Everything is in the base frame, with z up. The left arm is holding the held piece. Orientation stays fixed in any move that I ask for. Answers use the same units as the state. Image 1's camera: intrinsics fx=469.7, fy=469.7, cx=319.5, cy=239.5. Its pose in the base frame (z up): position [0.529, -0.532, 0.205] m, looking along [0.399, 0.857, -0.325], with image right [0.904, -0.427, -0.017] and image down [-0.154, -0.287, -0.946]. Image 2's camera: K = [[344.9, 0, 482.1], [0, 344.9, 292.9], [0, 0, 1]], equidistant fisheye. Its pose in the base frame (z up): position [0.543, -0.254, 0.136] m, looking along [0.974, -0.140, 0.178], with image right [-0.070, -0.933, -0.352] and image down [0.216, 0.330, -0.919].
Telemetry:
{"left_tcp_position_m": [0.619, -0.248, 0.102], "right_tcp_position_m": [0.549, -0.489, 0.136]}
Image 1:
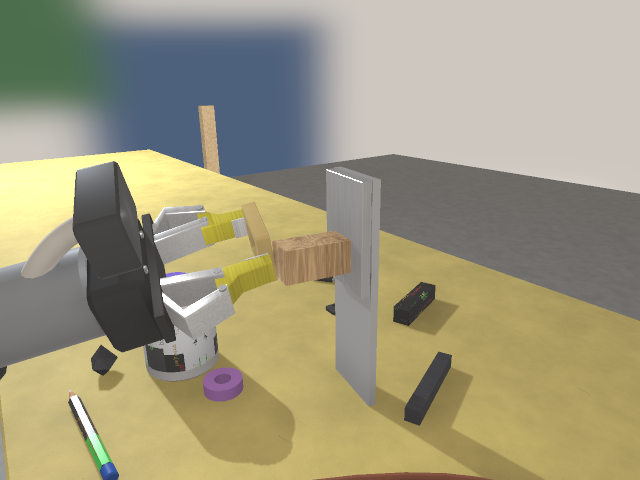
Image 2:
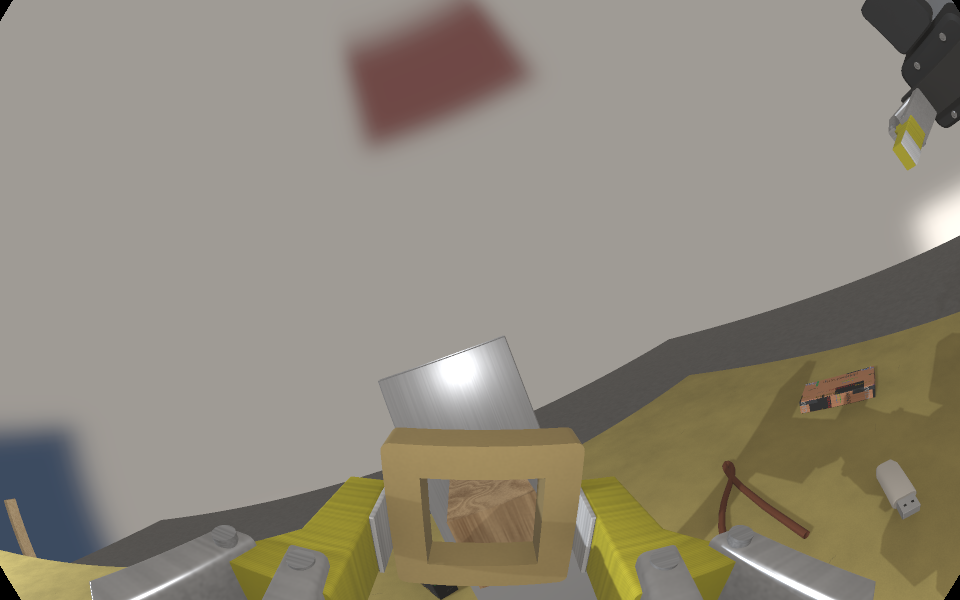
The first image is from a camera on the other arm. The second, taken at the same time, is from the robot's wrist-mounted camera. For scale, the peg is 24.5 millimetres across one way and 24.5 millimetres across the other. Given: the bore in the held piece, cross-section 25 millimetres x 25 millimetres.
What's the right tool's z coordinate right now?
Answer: 0.136 m
